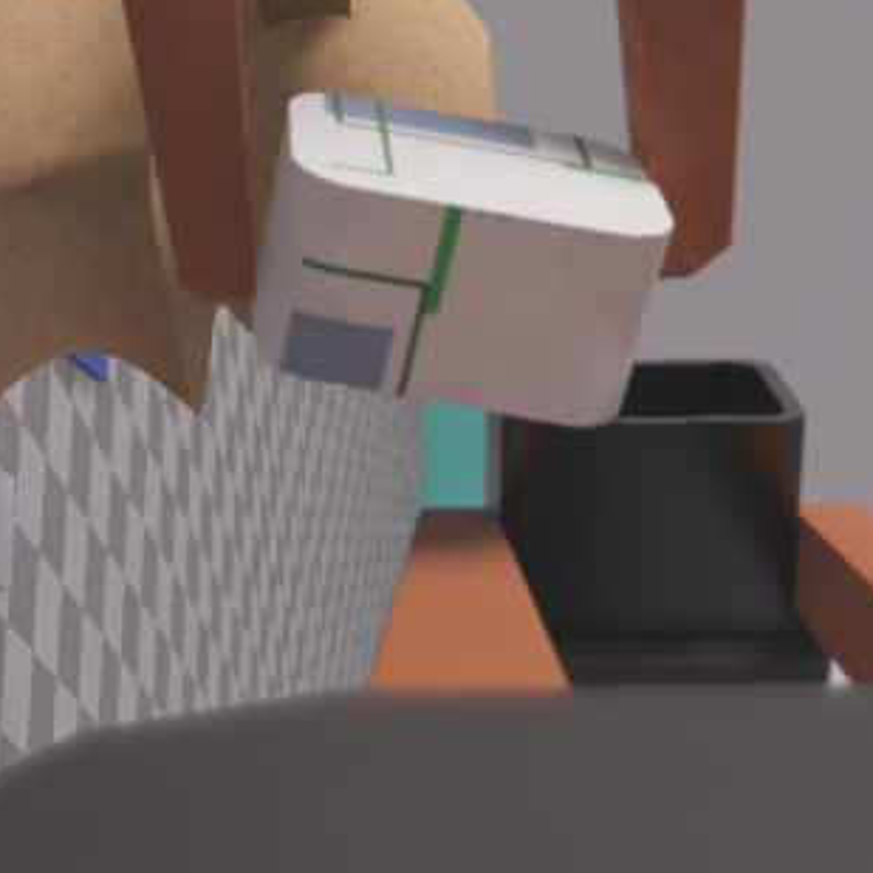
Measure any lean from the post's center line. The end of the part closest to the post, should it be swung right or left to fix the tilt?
It should be swung right.
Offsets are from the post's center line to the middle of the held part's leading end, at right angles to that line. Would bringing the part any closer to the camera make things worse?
Yes
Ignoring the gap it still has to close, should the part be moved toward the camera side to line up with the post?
No
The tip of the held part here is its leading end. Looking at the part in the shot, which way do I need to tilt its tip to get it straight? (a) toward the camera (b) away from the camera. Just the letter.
a
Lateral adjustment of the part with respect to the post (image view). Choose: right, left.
Right
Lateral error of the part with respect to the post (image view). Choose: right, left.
Left
